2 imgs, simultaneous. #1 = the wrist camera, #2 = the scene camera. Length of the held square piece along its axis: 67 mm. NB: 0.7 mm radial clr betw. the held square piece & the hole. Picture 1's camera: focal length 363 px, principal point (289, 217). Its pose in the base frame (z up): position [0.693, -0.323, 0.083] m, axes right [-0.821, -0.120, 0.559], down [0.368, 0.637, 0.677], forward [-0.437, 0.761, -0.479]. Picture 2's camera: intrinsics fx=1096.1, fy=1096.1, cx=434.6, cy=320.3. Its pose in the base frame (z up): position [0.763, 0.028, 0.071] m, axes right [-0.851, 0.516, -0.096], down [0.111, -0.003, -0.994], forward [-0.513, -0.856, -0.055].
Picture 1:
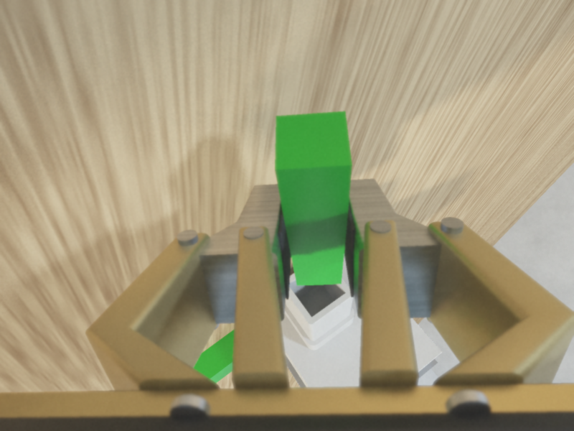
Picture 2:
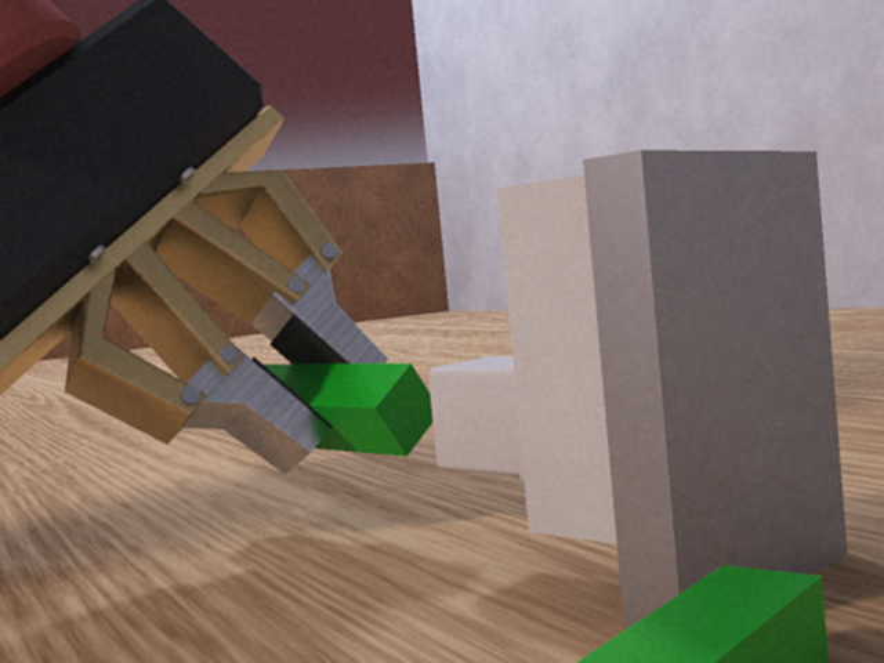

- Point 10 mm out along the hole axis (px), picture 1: (315, 279)
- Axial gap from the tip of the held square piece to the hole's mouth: 21.2 mm
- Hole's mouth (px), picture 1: (316, 288)
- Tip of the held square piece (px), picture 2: (409, 409)
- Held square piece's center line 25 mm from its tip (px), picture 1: (316, 231)
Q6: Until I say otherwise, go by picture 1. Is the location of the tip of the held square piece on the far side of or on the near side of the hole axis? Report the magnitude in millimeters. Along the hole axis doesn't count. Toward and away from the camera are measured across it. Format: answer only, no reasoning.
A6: 1.4 mm to the far side
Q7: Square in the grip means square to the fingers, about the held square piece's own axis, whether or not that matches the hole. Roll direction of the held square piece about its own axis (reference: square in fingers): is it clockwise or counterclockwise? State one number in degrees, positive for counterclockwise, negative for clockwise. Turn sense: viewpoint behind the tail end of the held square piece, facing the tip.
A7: 0
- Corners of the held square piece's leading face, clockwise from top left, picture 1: (296, 246), (338, 244), (341, 283), (296, 285)
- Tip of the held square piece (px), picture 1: (318, 264)
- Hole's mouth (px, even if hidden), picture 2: (466, 411)
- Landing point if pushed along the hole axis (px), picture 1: (319, 285)
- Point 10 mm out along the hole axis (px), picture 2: (436, 410)
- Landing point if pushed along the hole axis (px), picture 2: (472, 412)
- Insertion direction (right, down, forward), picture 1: [0.09, 0.53, 0.85]
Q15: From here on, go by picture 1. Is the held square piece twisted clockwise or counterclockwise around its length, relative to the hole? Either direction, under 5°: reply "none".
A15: Clockwise
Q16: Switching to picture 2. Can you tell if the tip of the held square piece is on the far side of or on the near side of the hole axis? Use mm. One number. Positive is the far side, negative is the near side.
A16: 1.9
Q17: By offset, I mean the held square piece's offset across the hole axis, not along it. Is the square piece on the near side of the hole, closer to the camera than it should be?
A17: No
